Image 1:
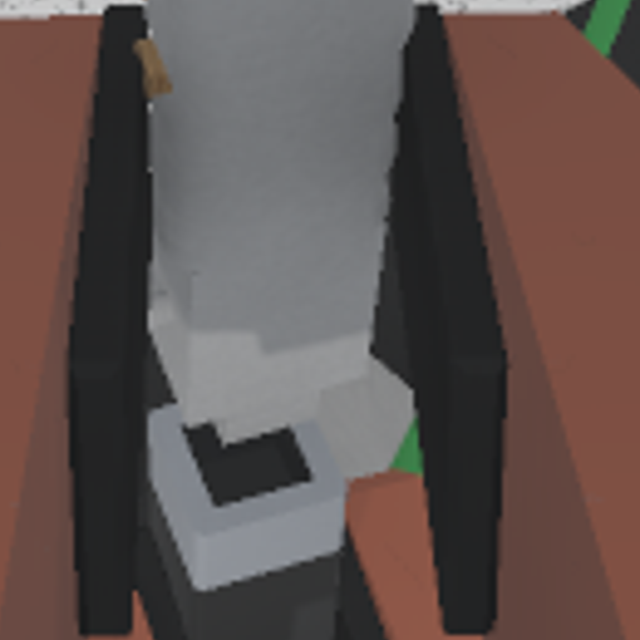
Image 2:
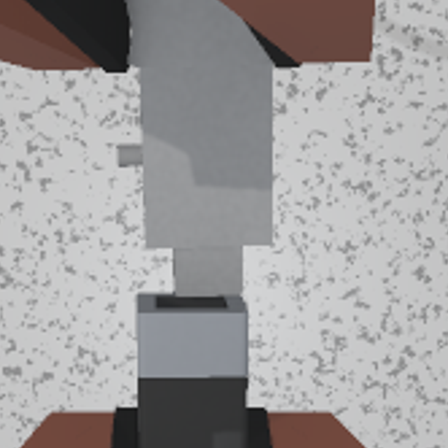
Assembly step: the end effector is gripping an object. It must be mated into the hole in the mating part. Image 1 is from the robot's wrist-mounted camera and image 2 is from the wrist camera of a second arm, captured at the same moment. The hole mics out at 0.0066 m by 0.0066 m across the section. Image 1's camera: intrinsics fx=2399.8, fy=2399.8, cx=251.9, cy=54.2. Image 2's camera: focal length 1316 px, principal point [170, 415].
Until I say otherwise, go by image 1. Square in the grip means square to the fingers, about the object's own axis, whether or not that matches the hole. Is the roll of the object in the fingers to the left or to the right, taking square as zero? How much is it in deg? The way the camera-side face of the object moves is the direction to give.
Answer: Right, 18.9°

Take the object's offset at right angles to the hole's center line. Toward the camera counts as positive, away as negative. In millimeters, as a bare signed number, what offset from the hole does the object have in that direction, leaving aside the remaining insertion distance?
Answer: -4

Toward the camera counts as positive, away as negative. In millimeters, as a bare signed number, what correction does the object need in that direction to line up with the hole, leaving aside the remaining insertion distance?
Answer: 4

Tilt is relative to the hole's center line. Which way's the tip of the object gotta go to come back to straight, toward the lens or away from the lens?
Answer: Toward
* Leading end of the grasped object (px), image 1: [253, 393]
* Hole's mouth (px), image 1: [246, 452]
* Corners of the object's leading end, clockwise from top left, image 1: [190, 366], [282, 340], [316, 420], [222, 447]
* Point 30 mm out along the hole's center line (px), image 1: [260, 120]
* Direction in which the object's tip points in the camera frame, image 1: [-0.04, 0.64, 0.77]
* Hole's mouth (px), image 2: [190, 302]
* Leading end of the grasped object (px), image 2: [207, 287]
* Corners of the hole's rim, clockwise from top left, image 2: [154, 295], [223, 294], [228, 308], [155, 309]
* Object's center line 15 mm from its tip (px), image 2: [204, 129]
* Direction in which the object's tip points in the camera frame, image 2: [0.03, 0.93, 0.37]
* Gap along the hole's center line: 1 mm
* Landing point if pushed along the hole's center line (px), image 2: [207, 294]
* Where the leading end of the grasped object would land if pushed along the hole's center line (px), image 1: [253, 399]

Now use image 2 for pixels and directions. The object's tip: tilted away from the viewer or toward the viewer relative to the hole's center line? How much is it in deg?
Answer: Away, 5.7°

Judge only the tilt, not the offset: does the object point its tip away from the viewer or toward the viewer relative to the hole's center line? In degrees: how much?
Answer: Away, 5.7°
